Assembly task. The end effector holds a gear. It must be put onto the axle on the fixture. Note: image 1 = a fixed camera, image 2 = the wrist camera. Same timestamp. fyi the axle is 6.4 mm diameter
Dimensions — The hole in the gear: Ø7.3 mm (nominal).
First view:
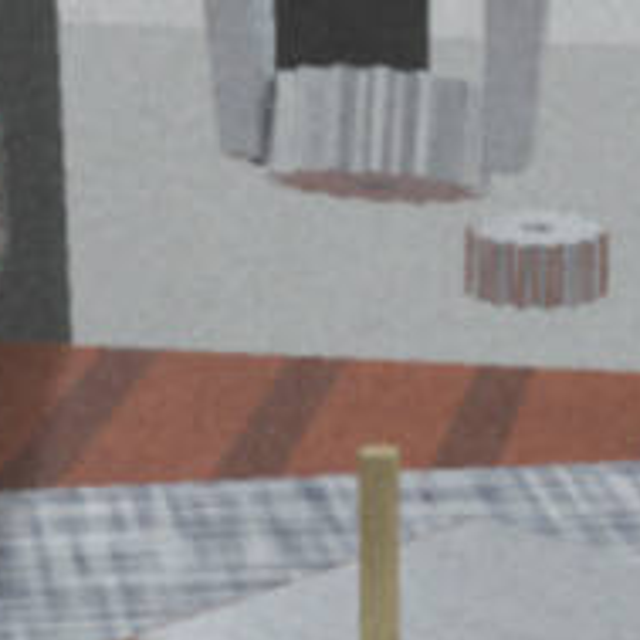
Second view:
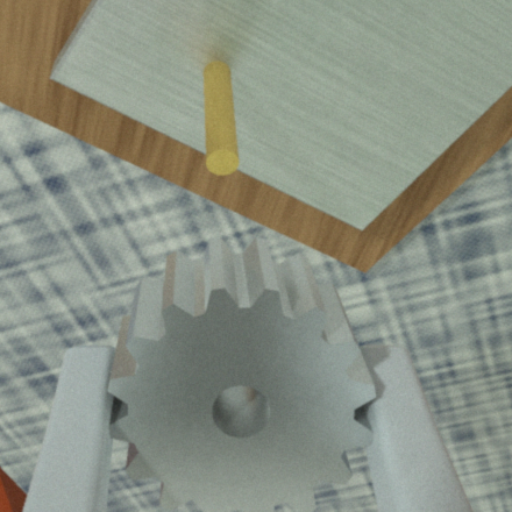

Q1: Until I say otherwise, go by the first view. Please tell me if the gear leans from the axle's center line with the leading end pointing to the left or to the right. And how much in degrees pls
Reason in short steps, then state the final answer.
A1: Leading end at (377, 187)
10 mm back along its center line: (381, 120)
If it were straight, that would be at (376, 120)
The difference has a component of 4.6 px to the right
At about 6.72 px/mm, that's 4.6 / 6.72 = 0.7 mm
Its rear end leans asin(0.7 / 10) = 4° that way, so its leading end points to the left
=> 4° left
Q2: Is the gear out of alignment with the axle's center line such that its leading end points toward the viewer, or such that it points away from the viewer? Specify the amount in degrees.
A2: 21° toward
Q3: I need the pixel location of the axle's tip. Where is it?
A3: (378, 451)
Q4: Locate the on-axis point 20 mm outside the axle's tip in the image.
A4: (377, 325)
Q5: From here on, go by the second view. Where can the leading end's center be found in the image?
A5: (234, 344)
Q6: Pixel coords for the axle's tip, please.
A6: (222, 162)
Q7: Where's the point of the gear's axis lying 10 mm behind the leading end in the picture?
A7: (238, 387)
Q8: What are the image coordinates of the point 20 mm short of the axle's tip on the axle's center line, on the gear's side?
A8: (227, 238)
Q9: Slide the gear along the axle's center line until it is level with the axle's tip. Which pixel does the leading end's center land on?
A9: (223, 162)
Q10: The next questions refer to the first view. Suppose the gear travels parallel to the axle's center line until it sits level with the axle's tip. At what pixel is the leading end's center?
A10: (379, 450)
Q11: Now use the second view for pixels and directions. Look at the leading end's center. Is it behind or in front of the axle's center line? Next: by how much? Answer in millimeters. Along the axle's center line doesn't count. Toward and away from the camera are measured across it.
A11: 0.2 mm in front
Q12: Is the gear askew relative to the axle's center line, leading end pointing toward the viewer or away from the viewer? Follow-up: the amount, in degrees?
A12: 22° away
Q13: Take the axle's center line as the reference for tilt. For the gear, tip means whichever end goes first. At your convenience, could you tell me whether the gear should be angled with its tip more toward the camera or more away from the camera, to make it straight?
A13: Toward
